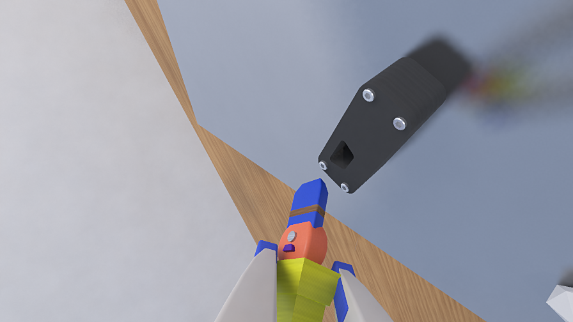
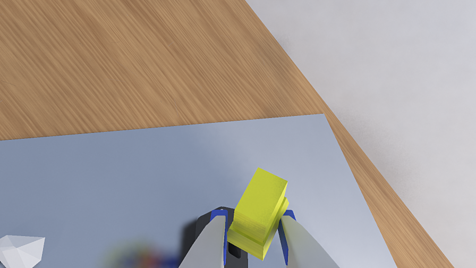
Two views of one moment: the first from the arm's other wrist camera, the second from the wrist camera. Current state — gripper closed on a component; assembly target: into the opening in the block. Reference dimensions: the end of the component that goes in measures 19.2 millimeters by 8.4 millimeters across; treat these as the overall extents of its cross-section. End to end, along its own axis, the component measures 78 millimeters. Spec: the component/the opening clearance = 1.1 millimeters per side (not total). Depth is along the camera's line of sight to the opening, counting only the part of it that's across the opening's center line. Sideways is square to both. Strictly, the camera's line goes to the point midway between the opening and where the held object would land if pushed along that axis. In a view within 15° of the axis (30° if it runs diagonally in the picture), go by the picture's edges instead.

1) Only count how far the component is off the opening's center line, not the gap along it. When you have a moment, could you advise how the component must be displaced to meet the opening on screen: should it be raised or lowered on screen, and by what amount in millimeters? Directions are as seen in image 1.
Raised, 1.8 mm
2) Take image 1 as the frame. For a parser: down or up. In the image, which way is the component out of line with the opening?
down
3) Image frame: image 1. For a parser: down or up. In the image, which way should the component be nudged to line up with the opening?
up
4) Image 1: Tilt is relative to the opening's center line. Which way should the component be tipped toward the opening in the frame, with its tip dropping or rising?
dropping
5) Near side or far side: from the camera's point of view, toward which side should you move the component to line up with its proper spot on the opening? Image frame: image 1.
Far side
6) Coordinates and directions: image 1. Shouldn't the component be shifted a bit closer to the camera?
No
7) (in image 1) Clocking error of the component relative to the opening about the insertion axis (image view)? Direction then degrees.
CW 28 deg
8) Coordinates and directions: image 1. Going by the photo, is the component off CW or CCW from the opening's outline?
It's off 28° CW.
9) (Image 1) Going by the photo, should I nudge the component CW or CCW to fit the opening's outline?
Nudge it 28° CCW.
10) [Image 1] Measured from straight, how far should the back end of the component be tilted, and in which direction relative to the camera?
4°, away from the camera
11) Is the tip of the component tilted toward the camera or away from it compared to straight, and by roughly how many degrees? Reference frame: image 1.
Away from the camera, 4°
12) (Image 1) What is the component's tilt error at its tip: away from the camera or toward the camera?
The tip is off by 4° away from the camera.
